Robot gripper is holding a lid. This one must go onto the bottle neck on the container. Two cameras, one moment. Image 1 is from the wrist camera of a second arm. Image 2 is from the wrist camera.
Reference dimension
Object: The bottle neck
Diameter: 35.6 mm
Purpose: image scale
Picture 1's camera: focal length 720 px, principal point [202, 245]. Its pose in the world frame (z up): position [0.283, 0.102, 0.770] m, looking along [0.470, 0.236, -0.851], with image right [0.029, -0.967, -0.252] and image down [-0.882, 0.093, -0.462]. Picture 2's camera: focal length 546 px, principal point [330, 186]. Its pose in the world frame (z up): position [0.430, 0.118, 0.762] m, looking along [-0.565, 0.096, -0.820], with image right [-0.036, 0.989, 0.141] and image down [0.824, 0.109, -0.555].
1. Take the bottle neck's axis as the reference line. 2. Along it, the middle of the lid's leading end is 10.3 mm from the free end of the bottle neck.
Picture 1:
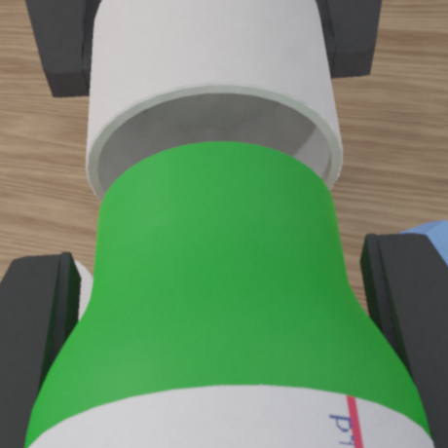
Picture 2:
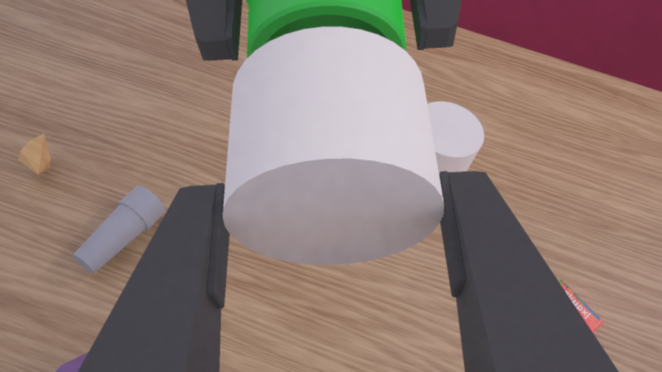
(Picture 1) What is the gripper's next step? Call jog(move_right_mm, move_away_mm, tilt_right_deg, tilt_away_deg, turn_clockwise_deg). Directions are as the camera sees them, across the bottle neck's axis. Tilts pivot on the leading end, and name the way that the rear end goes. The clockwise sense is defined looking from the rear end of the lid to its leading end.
jog(0.0, 0.0, 1, 7, 0)
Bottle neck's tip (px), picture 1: [216, 223]
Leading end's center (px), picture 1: [214, 173]
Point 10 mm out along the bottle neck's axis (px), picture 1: [214, 175]
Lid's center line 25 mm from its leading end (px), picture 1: [208, 61]
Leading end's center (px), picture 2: [328, 99]
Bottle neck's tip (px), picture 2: [327, 60]
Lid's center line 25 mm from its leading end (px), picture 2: [332, 198]
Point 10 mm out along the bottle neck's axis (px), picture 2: [328, 98]
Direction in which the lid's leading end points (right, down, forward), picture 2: [-0.04, -0.85, 0.53]
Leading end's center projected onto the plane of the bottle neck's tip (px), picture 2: [326, 60]
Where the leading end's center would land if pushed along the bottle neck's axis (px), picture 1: [216, 223]
